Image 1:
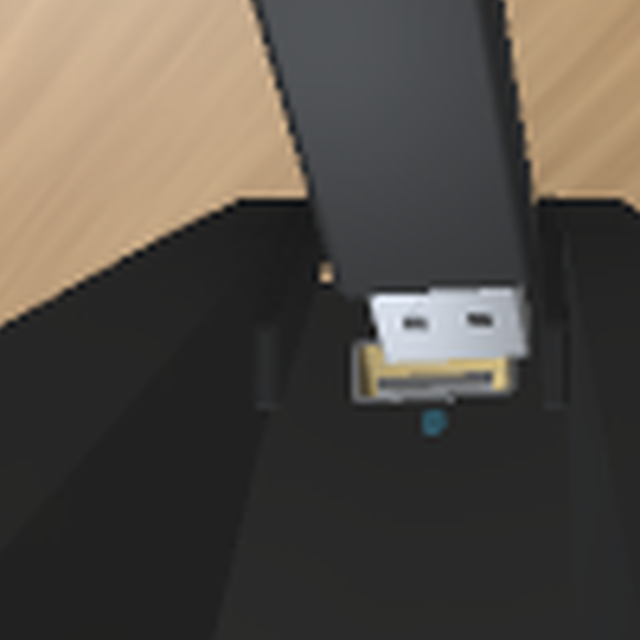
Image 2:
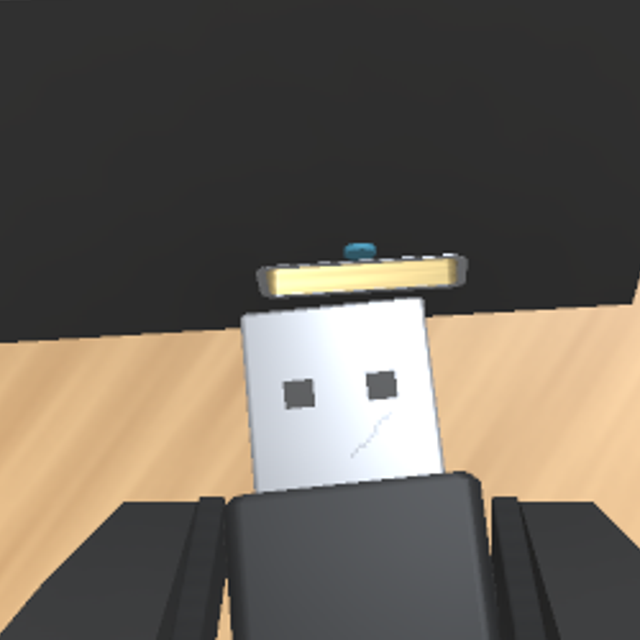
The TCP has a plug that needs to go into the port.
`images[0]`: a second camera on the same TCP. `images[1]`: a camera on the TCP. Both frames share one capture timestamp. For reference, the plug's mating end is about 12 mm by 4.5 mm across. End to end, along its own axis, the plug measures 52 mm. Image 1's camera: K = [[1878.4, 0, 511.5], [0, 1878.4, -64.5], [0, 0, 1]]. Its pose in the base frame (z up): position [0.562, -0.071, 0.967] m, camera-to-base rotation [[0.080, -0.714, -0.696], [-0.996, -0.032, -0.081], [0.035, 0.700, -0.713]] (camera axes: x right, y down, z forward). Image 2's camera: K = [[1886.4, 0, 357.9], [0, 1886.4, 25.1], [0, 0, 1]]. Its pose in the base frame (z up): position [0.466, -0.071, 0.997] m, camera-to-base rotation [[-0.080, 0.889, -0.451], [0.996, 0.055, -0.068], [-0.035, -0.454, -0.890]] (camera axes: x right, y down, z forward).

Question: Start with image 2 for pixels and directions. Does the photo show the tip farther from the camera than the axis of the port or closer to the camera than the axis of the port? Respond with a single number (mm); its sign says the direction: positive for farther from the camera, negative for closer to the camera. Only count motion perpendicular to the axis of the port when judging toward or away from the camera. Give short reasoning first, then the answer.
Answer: Image 2: tip at (331,314), port at (362,276)
Image 1: tip at (457,338), port at (433,367)
Let g be the gap along the axis, d the offset away from image 2's camera, and s the offset to the right in image 2
s ≈ -2.1 mm
In image 2 it looks 2.4 mm out along the axis: 0.94 g + 0.33 d = 2.4
In image 1 it looks 2.0 mm out along the axis: 0.54 g + 0.83 d + 0.12 s = 2.0
Solving: g = 2.1 mm, d = 1.4 mm
=> 1.4
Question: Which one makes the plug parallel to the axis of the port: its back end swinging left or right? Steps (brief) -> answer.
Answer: Tip at (331,314)
10 mm back along its center line: (347,465)
If it were straight, that would be at (339,465)
The difference has a component of 8.6 px right
At about 15.7 px/mm, that's 8.6 / 15.7 = 0.5 mm
Its back end leans asin(0.5 / 10) = 3° that way, so its tip points left
=> left
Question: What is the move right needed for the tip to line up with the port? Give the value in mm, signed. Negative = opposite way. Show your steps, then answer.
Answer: Tip at (331,314), port at (362,276)
Gap along the axis ≈ 2.0 mm
Pushed straight in, it lands at (330,285)
Its miss has a component of 32.4 px left
Scale that way ≈ 15.1 px/mm
Offset = 32.4 / 15.1 = 2.1 mm
=> 2.1
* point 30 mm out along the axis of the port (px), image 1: (399,140)
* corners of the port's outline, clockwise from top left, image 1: (359,345), (506,337), (508,388), (358,397)
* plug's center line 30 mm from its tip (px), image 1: (405,104)
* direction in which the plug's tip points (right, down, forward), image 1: [0.11, 0.72, 0.69]
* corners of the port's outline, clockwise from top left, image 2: (264,269), (457,257), (456,283), (270,295)
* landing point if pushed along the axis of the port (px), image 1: (459,351)
